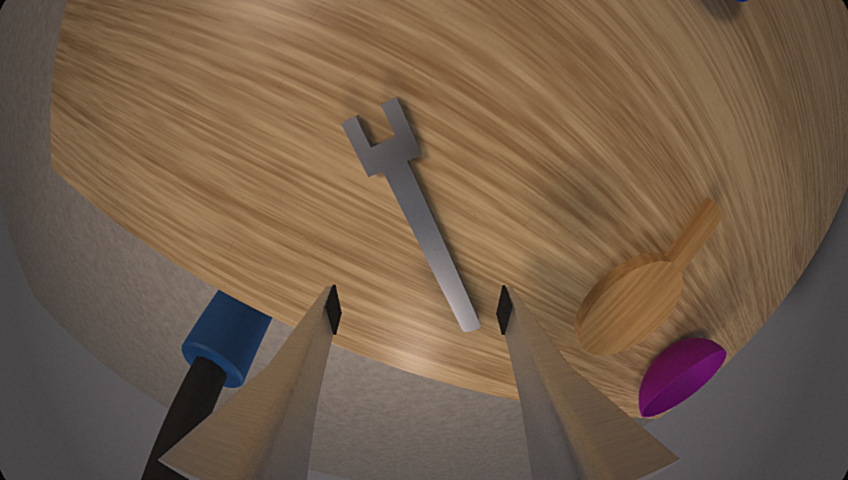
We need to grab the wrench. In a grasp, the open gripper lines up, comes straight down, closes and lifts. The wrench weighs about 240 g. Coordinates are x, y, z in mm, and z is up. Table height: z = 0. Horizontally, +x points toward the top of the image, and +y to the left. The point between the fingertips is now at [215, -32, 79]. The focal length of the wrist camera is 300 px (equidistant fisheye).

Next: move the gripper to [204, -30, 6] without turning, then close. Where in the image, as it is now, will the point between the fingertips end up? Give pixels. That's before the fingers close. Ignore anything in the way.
[416, 236]

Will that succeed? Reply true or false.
true
